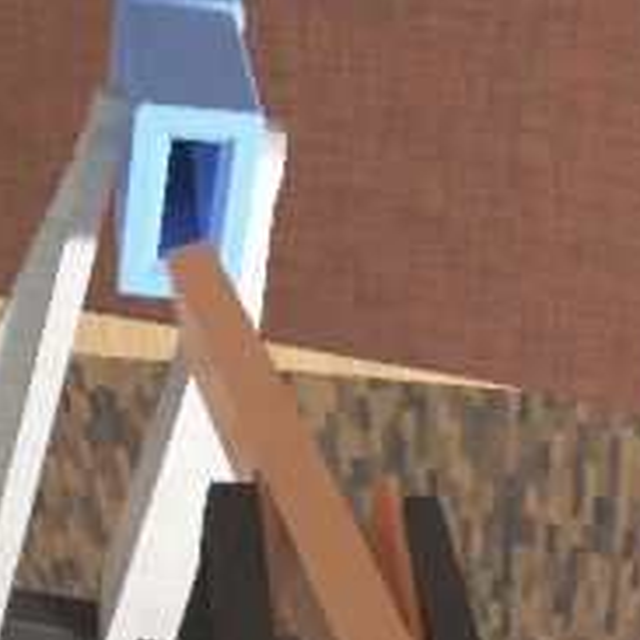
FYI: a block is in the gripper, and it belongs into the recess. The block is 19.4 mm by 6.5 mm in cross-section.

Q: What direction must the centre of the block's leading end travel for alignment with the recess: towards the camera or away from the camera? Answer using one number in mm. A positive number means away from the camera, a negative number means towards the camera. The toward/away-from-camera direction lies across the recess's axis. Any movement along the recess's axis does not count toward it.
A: -6

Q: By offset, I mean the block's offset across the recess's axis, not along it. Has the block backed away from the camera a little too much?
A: Yes

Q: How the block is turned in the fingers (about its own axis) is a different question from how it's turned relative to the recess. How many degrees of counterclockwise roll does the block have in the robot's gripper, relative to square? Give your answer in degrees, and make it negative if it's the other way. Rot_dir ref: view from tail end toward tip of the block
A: 17

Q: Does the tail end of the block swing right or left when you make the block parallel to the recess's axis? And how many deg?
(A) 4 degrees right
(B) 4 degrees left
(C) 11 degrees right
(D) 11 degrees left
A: D

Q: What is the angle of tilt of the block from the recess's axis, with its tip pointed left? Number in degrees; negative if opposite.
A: 11

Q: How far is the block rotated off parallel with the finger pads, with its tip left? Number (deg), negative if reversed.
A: 11

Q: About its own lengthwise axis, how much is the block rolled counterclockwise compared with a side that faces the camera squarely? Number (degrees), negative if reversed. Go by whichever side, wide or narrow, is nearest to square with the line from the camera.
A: -12

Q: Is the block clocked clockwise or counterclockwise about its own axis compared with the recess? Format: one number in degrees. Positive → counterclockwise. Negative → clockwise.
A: 17

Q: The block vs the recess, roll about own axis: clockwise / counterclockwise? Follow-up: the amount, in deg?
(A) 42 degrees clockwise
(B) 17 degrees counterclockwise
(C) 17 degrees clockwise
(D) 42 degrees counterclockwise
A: B

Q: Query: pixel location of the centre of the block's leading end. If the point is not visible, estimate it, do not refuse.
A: (197, 302)

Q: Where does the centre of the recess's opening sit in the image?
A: (188, 207)

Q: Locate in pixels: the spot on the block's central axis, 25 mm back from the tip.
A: (243, 402)

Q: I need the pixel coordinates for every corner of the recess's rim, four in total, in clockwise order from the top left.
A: (171, 143), (221, 147), (205, 268), (156, 264)

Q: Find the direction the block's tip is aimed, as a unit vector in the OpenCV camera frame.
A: [-0.11, -0.57, 0.82]

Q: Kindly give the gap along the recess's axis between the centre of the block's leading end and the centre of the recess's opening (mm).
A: 19

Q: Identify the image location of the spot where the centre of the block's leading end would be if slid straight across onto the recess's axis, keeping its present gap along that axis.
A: (195, 267)

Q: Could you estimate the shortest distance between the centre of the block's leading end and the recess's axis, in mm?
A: 6
